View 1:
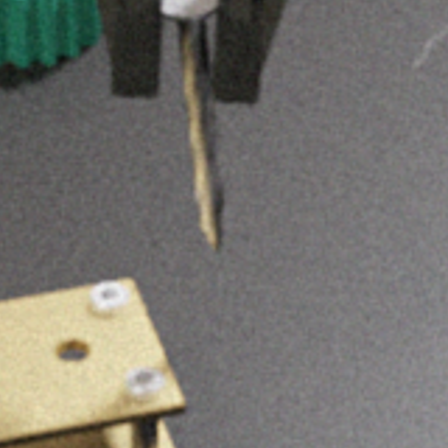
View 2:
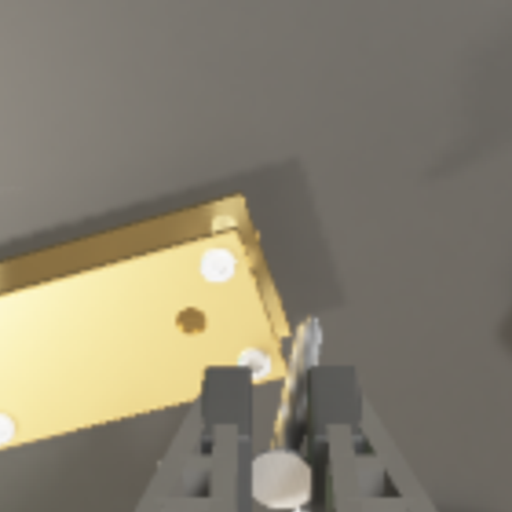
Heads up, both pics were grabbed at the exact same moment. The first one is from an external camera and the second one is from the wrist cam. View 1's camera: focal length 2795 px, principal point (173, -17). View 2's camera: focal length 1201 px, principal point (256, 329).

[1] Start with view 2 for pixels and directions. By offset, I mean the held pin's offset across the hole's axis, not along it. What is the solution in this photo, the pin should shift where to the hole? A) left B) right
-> A
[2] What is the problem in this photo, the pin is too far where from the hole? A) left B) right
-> B
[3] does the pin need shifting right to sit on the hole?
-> no
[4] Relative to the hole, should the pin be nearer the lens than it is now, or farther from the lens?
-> Farther
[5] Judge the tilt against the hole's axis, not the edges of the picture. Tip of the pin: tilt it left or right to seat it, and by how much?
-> Left by 5°
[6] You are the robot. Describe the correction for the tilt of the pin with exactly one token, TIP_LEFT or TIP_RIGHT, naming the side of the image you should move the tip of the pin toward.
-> TIP_LEFT
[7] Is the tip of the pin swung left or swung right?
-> It's swung right.
